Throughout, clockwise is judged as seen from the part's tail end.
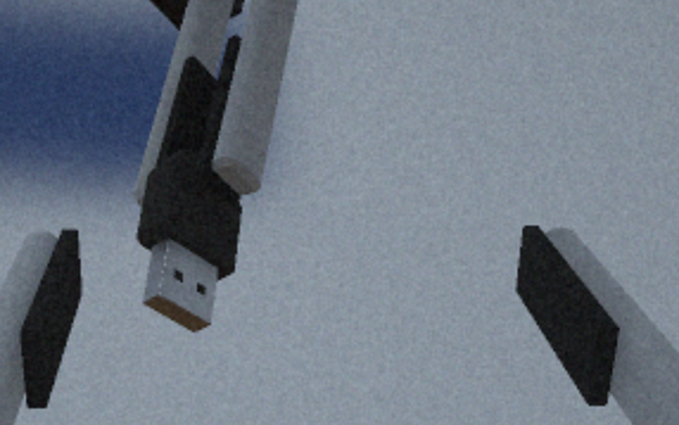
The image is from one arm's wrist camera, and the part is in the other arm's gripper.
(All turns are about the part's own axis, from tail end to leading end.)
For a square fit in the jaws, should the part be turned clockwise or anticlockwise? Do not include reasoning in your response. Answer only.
Anticlockwise
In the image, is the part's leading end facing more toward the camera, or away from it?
Toward
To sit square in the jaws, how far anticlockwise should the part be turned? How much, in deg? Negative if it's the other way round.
7
